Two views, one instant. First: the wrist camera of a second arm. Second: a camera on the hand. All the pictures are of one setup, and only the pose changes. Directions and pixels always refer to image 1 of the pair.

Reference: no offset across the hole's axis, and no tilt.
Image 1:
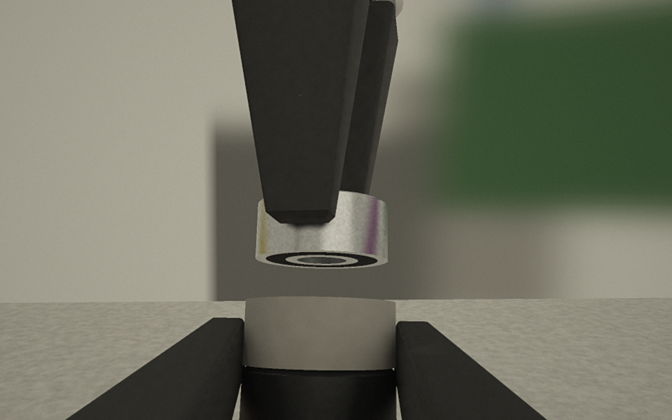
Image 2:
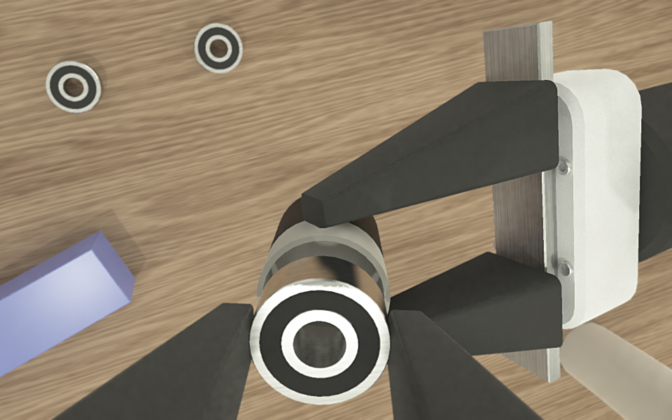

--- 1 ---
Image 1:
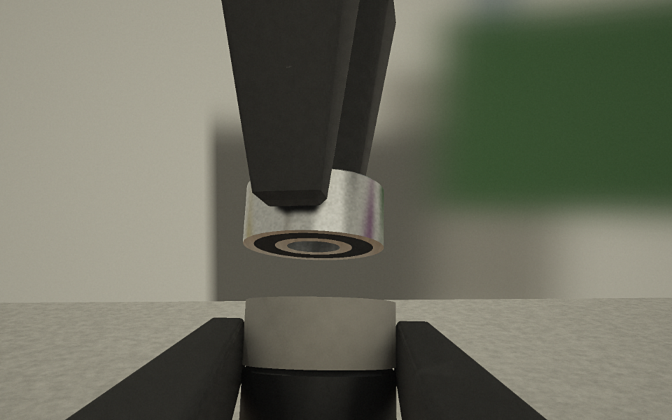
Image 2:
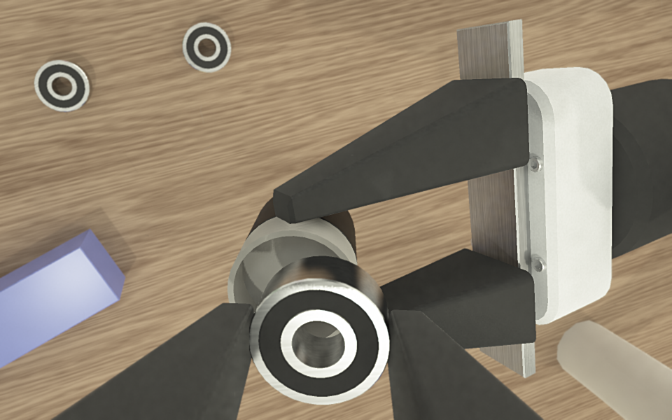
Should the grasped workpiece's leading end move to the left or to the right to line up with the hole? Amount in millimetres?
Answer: right, 2.0 mm
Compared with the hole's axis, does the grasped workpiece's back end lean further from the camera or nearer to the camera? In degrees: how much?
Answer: further, 3 deg
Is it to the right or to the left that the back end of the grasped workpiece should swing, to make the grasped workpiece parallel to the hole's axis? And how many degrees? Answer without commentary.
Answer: left, 1 deg
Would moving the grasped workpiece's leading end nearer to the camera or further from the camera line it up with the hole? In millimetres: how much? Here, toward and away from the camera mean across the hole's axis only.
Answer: further, 8.3 mm
